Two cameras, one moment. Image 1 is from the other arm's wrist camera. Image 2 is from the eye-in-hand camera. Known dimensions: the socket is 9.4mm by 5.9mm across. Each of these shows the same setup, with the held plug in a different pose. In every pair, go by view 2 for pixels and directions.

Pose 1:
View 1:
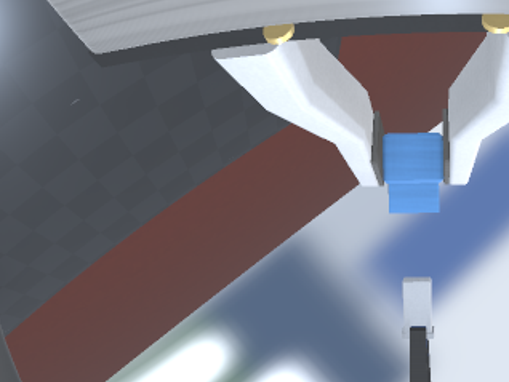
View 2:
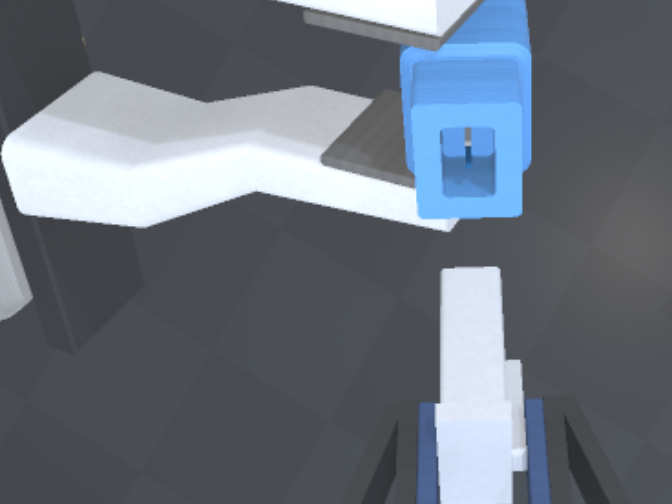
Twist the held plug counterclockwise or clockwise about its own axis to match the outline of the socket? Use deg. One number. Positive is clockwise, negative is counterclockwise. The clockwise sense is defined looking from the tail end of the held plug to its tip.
0
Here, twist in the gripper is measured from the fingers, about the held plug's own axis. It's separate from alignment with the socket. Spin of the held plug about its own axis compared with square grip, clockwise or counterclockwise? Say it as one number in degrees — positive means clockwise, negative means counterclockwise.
0
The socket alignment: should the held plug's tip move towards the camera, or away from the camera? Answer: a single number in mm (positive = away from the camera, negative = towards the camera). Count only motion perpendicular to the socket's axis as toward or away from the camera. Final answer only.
0.0
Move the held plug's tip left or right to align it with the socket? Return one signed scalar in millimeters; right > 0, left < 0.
0.0
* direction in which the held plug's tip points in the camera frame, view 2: [-0.06, -0.61, 0.79]

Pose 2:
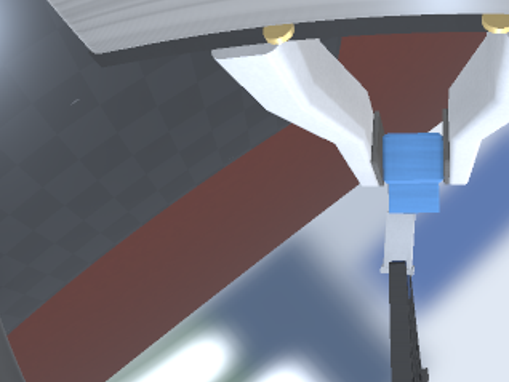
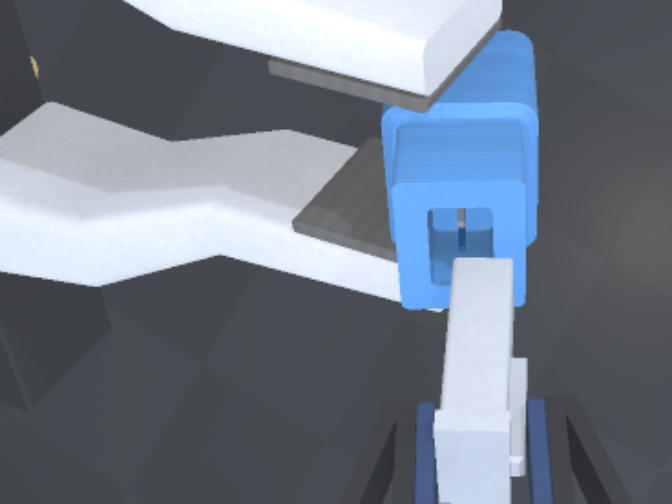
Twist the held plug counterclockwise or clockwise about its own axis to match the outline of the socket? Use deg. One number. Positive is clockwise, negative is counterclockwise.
0
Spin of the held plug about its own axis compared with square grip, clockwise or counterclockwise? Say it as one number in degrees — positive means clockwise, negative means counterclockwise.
0
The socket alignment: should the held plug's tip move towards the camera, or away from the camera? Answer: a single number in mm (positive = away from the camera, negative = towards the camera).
-4.5
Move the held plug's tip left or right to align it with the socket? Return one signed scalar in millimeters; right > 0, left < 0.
-2.1
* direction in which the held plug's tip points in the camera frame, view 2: [0.01, -0.70, 0.72]

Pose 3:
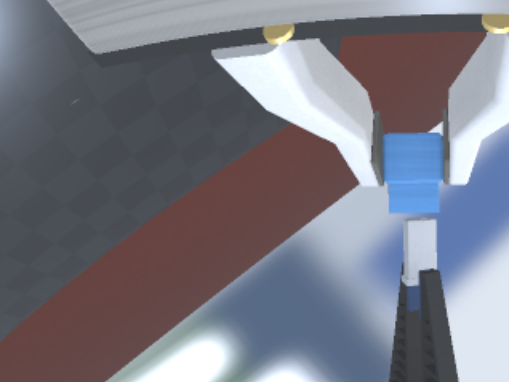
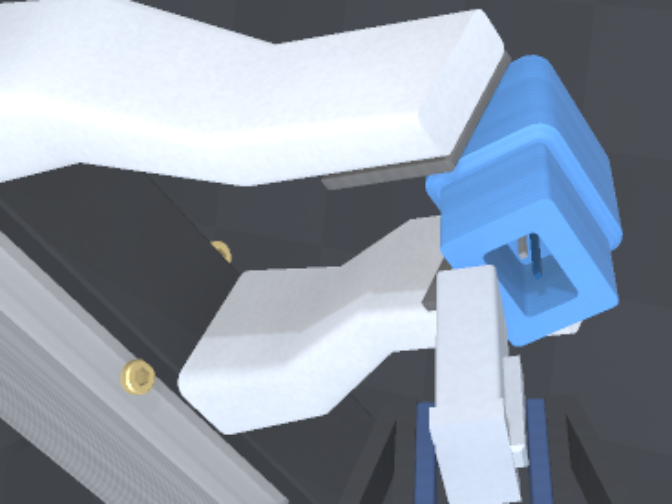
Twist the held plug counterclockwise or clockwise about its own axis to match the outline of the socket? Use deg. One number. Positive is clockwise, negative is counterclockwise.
-21
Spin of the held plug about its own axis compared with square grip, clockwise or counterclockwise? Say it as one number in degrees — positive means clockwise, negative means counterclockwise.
-7
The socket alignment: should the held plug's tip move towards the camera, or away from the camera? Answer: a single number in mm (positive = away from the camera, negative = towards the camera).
-1.2
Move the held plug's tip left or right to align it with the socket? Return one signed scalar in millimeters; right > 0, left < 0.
5.7
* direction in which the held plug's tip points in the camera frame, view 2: [-0.06, -0.61, 0.79]

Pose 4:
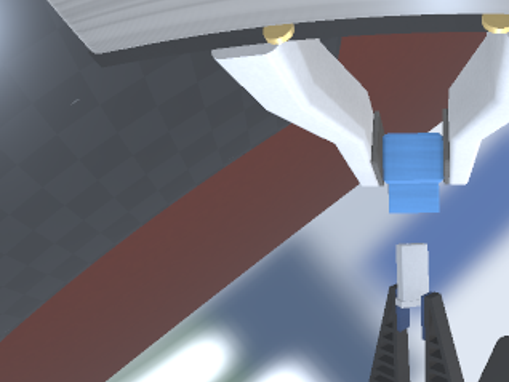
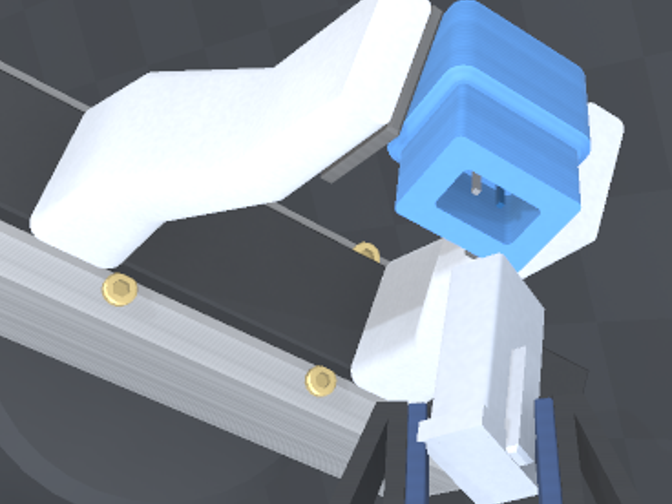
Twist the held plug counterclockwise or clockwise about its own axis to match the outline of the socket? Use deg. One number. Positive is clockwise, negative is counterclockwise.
-26
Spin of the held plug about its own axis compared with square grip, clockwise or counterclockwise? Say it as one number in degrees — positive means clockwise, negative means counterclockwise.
-28
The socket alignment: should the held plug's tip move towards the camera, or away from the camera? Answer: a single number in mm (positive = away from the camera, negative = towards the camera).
-0.7
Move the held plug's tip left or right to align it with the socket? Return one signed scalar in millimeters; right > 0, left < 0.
-1.2
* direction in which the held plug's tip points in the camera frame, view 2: [0.05, -0.70, 0.71]
